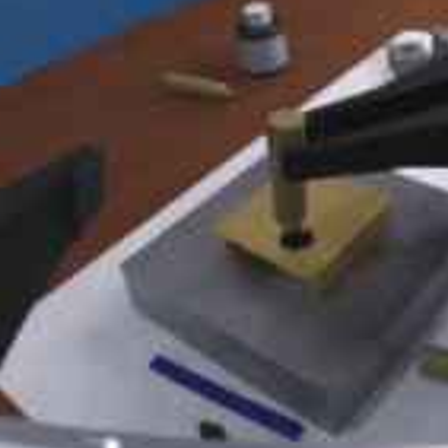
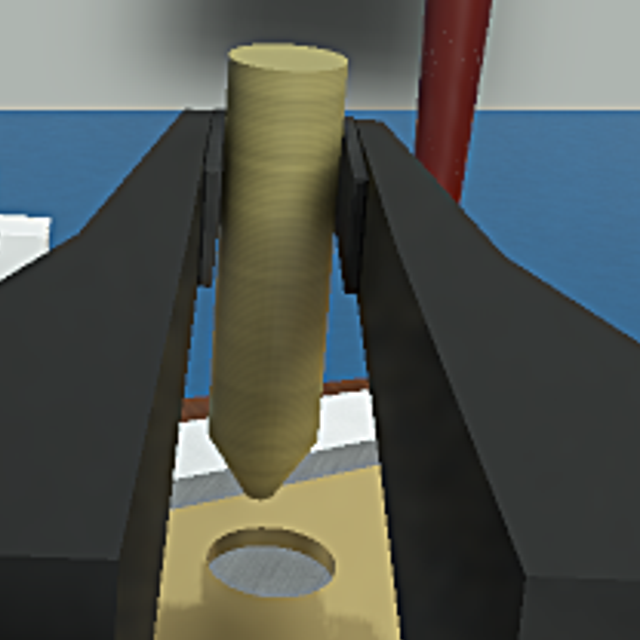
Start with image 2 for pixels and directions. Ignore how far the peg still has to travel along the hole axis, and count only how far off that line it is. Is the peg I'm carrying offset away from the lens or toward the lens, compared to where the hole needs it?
It's offset away from the lens.

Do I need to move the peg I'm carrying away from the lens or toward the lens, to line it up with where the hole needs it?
I need to move it toward the lens.

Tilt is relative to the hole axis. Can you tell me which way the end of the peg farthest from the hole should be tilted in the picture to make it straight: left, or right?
Right

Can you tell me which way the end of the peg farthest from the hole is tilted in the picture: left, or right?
Left

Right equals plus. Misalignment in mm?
-2.6 mm

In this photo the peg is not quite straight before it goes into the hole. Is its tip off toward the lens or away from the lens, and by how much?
Away from the lens, 4°
